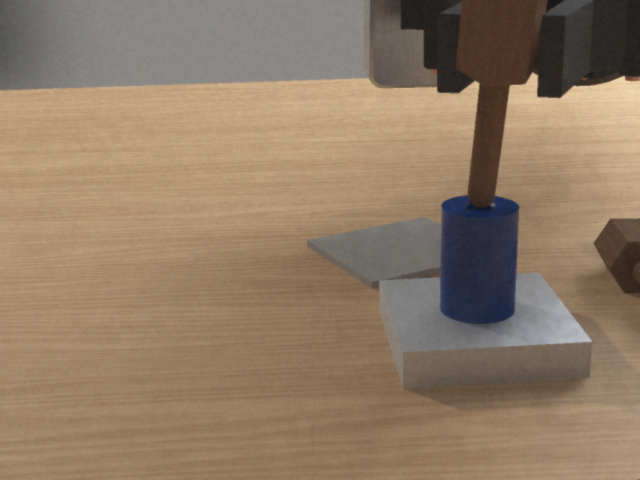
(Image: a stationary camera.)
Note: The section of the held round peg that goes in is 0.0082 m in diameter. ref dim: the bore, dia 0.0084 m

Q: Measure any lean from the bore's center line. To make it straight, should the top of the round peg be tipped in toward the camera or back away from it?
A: It should be tipped 21 degrees back away from the camera.

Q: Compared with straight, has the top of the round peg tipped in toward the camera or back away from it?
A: It has tipped 21 degrees in toward the camera.

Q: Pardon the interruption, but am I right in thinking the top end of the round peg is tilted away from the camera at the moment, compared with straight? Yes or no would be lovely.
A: No

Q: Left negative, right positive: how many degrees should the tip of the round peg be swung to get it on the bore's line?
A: 4°

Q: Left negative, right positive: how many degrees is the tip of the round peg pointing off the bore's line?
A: -4°

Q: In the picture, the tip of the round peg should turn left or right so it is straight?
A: right
